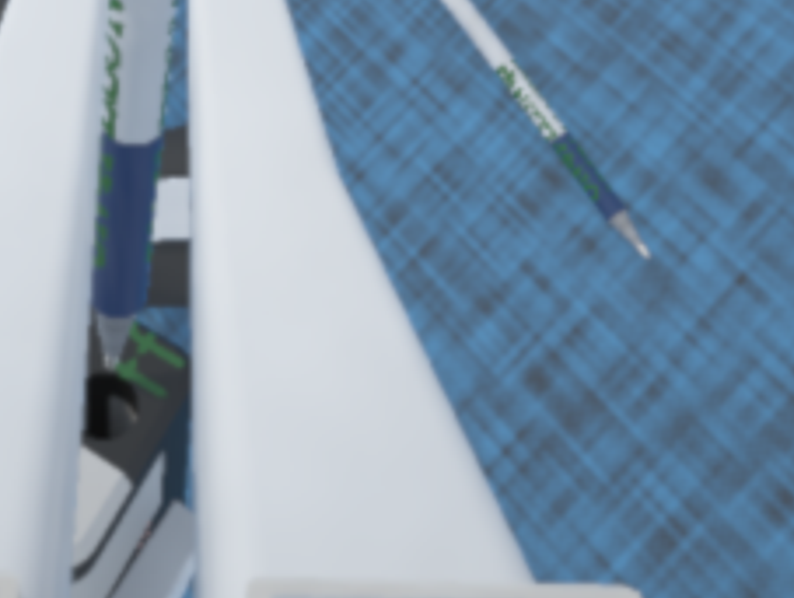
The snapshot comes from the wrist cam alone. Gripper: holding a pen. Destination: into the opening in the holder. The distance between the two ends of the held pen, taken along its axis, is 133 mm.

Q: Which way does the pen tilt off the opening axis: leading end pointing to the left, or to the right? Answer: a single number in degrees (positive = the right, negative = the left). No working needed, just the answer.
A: -3
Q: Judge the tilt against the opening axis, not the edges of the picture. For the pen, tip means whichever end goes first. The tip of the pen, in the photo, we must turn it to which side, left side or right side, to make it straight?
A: right
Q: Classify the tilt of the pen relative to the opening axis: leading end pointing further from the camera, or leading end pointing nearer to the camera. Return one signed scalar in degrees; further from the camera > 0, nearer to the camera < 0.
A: -7
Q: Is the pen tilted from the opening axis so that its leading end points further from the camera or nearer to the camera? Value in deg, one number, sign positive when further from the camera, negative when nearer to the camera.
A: -7
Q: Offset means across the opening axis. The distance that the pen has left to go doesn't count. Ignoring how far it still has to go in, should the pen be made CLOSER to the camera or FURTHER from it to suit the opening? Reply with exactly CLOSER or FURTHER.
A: CLOSER
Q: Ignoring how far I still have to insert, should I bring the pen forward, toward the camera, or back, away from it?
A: I should bring it forward.
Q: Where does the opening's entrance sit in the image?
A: [104, 405]
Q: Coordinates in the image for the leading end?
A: [110, 369]
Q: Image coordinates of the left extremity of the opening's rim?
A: [69, 405]
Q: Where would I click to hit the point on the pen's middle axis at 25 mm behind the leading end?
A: [122, 228]
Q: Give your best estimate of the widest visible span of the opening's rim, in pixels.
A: 70
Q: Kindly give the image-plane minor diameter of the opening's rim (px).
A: 68
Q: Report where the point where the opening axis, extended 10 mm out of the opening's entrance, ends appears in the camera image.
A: [104, 361]
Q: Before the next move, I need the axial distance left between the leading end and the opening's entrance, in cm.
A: 0.2
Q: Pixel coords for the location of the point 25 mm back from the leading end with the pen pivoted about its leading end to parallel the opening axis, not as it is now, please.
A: [111, 249]
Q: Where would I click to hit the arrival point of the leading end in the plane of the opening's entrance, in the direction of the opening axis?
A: [110, 379]
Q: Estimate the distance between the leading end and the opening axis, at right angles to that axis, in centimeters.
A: 0.3
